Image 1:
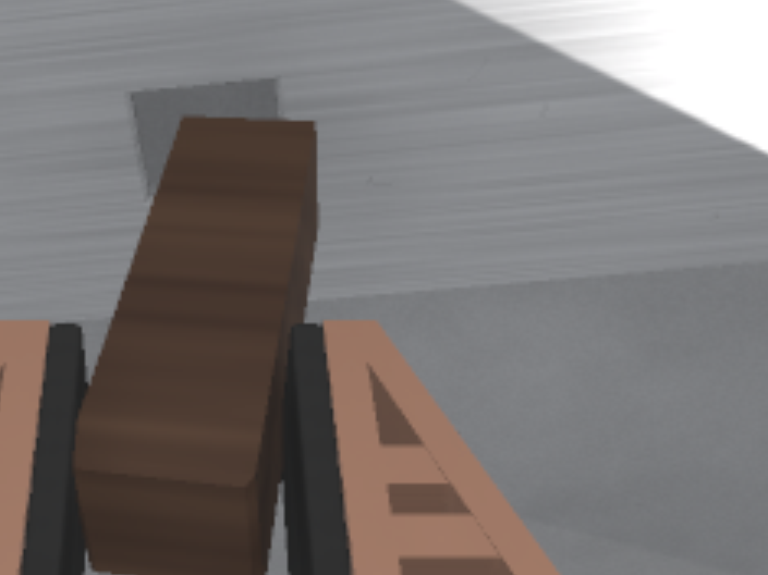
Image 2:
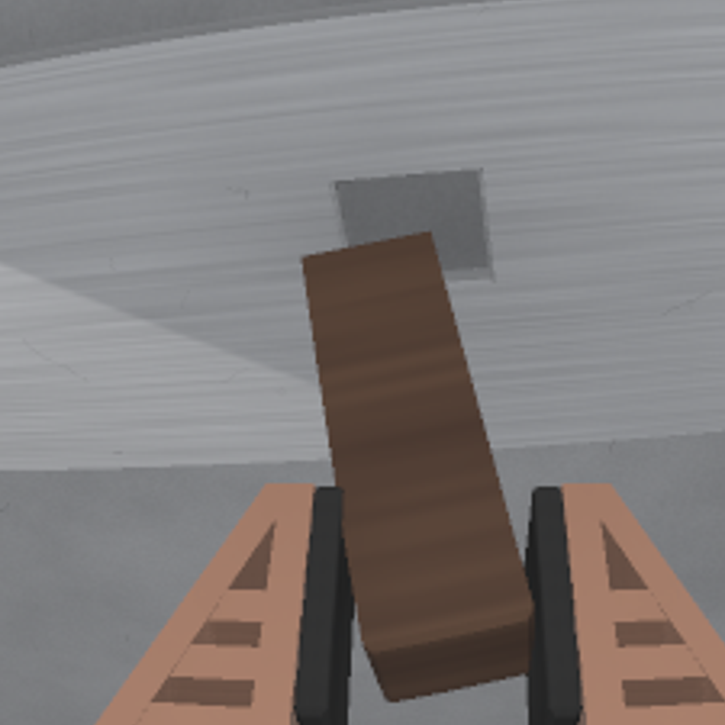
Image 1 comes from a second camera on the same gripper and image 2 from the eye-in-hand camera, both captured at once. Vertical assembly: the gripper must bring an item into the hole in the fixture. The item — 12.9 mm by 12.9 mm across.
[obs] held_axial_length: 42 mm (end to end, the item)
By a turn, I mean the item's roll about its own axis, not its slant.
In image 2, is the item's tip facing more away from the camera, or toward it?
Away
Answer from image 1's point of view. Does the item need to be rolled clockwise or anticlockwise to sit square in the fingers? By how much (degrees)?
5 degrees clockwise
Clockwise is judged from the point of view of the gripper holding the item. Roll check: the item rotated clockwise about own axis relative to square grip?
No
